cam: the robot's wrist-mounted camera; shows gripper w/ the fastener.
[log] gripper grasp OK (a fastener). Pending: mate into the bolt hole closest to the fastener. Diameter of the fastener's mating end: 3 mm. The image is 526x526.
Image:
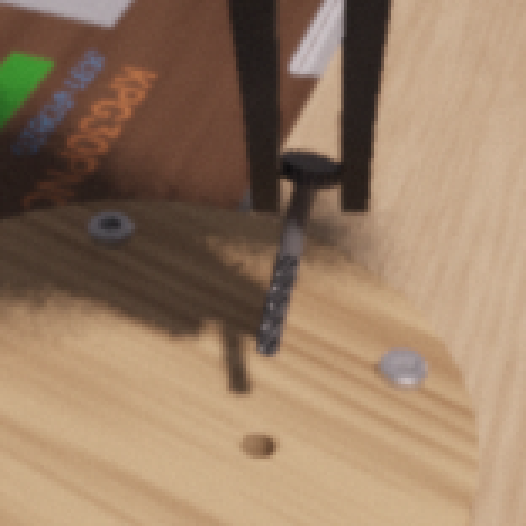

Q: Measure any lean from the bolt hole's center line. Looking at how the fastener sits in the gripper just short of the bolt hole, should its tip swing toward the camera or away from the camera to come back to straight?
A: Its tip should swing 17° away from the camera.
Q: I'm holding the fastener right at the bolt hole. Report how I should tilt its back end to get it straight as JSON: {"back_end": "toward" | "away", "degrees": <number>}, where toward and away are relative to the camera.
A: {"back_end": "toward", "degrees": 17}
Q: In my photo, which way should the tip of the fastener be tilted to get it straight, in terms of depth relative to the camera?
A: Away from the camera
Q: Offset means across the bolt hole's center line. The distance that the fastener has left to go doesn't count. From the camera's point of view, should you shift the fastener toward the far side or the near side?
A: The near side
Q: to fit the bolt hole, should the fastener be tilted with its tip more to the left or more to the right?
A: right
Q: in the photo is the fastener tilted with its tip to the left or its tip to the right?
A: left
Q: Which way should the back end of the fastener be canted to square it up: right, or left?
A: It should be canted left.
